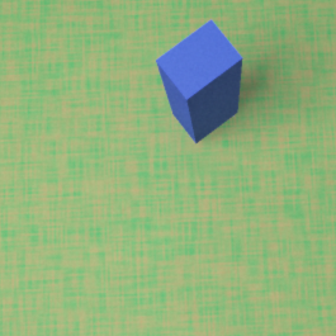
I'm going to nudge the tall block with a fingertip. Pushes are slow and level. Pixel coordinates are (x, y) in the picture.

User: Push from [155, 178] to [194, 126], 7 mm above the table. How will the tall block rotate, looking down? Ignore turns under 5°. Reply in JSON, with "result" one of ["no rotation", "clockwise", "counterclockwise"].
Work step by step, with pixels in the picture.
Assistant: In the picture, it goes mostly up.
The center of mass is at [202, 90]. Projected to the push's height, it's at [205, 110].
The push's line passes through the center of mass.
Pushing up, through the center of mass, slides it with almost no turn.
Answer: {"result": "no rotation"}
